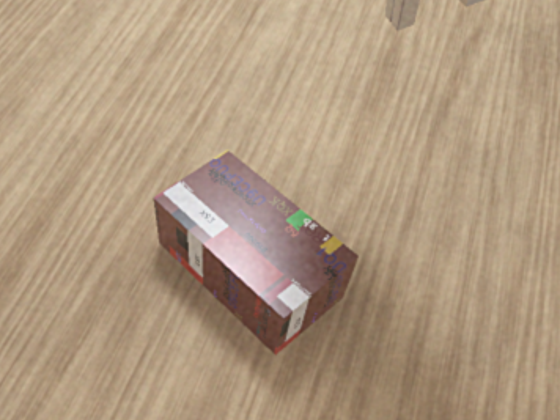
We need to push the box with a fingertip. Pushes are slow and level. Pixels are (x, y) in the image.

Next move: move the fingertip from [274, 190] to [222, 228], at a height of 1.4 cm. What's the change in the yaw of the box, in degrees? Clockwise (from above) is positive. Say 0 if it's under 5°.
-31
